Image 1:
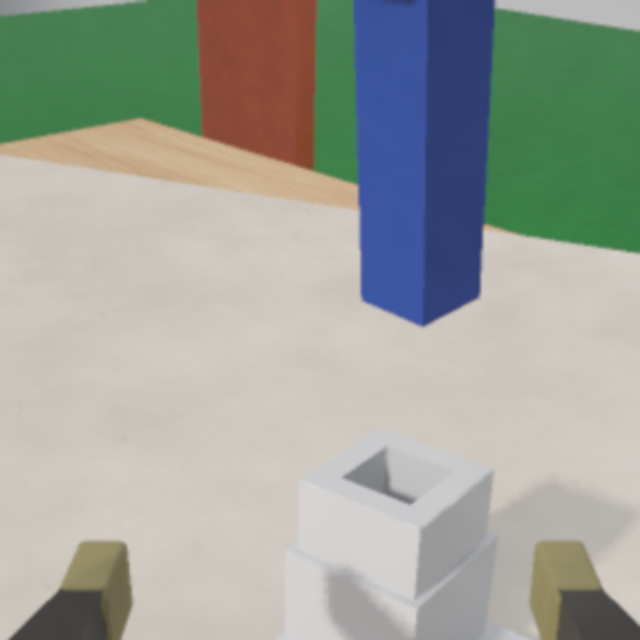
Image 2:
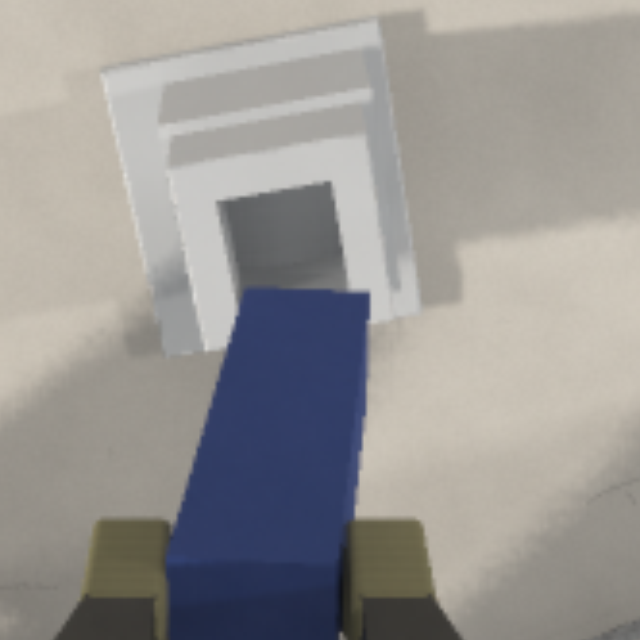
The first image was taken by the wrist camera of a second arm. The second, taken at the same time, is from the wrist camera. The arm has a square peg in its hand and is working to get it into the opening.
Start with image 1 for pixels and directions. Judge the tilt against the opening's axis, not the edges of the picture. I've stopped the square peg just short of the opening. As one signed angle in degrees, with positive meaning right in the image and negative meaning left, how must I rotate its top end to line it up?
3°

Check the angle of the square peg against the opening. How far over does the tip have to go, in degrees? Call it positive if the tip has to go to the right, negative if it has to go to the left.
-3°

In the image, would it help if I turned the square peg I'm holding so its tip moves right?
No

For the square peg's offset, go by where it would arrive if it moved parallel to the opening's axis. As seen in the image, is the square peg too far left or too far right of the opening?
Too far right

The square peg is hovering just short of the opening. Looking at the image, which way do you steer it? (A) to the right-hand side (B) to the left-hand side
B

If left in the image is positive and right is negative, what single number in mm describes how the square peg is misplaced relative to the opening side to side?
-2.0 mm

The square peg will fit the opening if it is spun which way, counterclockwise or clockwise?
counterclockwise

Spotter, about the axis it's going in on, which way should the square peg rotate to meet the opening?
Counterclockwise

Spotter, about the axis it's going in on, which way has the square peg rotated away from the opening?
Clockwise

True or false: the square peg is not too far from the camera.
False

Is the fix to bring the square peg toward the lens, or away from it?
Toward the lens, 1.4 mm.

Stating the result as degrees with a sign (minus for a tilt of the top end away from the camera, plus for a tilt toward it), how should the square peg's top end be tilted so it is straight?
-5°

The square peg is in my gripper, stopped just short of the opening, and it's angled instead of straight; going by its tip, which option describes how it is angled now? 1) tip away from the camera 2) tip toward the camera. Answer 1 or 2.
1

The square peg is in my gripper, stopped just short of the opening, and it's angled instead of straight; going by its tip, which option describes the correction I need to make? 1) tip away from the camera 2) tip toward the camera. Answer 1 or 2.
2
